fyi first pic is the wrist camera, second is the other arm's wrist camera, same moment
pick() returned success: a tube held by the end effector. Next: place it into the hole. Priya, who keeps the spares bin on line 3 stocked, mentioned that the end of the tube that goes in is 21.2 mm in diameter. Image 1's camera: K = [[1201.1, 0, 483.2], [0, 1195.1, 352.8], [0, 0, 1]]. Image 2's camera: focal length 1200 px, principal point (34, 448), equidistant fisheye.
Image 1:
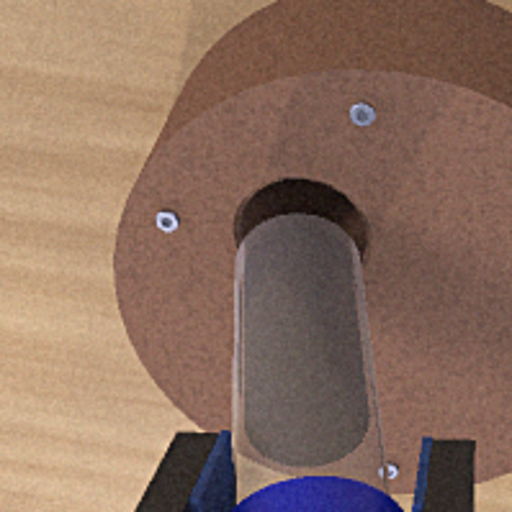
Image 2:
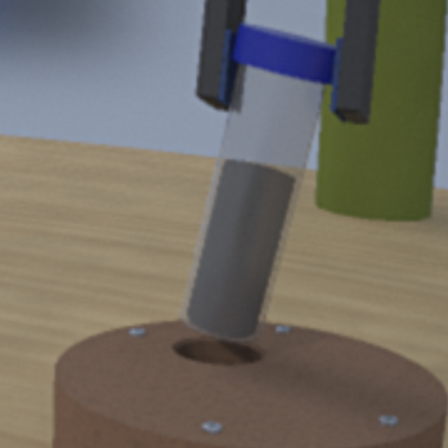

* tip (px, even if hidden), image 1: (298, 263)
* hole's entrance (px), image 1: (302, 236)
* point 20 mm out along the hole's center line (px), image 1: (284, 304)
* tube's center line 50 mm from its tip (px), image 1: (309, 460)
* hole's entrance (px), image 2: (219, 350)
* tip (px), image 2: (219, 328)
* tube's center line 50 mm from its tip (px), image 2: (267, 137)
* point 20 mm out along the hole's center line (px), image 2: (224, 274)
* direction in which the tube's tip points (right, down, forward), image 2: [-0.19, 0.89, 0.42]
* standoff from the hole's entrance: 6.1 mm
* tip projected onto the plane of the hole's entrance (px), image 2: (217, 351)
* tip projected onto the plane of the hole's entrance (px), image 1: (303, 244)
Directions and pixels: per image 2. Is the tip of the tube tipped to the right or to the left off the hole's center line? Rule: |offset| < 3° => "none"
left
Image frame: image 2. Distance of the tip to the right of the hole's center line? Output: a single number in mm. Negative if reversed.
-0.4
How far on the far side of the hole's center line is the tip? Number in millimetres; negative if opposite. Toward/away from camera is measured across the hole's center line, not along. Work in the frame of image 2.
-1.5
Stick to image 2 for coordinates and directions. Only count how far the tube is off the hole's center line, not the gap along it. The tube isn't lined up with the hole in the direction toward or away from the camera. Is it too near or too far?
Too near
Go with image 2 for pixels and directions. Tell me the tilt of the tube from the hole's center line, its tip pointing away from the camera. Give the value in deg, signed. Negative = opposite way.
1
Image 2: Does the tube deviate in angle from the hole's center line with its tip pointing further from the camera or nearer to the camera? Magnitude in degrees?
further, 1°
